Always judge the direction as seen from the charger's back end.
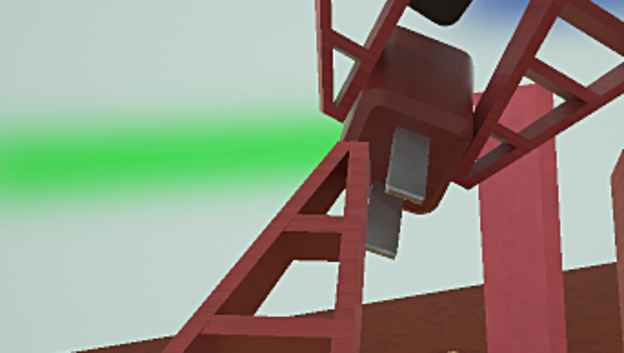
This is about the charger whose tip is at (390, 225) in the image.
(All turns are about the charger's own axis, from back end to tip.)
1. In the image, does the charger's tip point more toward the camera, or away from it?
toward
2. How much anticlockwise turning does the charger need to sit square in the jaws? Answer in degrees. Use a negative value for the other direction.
+9
